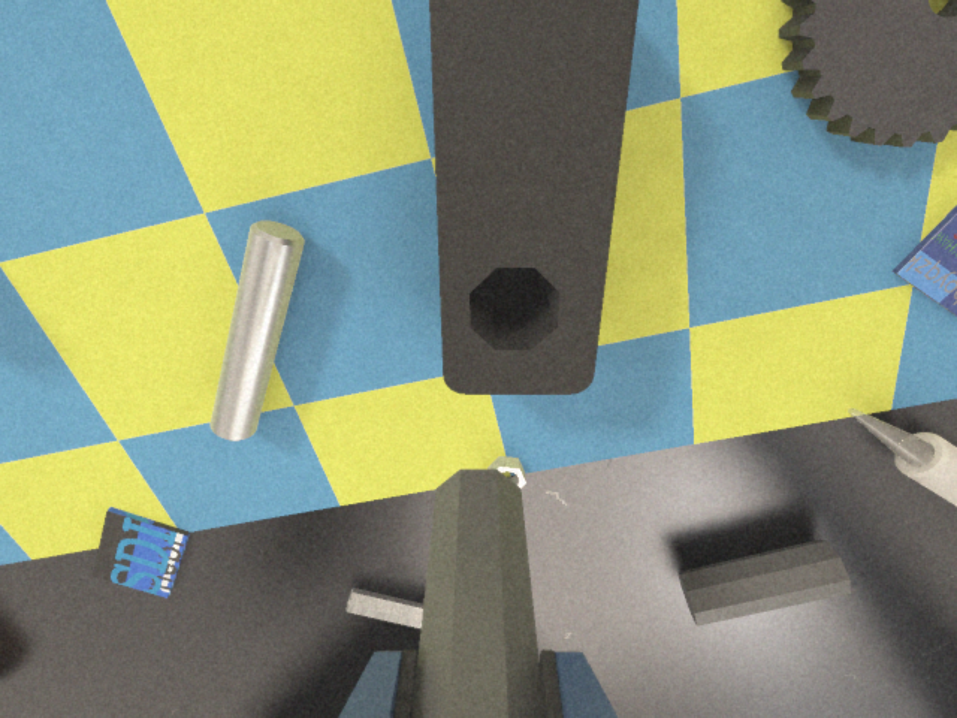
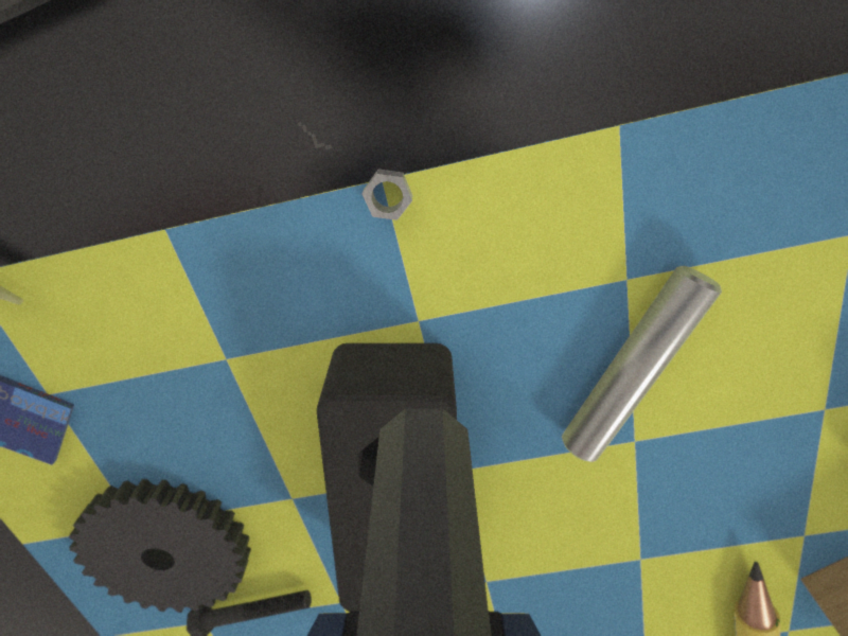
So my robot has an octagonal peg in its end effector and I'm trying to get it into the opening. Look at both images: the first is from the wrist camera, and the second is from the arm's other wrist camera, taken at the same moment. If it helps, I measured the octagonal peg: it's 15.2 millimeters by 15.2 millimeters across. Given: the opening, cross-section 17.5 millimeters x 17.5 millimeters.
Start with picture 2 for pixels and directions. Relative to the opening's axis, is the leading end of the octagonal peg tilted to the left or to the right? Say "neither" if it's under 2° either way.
neither

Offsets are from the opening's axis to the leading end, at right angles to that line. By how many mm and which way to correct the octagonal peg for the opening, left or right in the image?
5.8 mm left

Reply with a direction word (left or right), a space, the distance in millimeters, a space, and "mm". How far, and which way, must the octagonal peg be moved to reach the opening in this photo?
left 5.8 mm

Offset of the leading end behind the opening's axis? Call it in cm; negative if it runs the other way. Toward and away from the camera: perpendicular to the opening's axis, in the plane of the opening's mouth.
-2.79

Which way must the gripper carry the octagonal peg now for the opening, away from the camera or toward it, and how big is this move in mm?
Away from the camera, 27.9 mm.
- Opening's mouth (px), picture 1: (514, 310)
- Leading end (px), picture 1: (478, 501)
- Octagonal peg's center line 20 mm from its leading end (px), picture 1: (478, 597)
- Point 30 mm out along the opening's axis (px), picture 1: (526, 389)
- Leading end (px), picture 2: (424, 443)
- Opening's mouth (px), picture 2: (394, 465)
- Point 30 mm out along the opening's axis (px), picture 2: (386, 578)
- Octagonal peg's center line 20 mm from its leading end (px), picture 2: (424, 538)
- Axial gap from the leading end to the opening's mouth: 2.36 cm
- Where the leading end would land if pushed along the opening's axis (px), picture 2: (424, 369)
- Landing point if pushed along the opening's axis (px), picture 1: (478, 426)
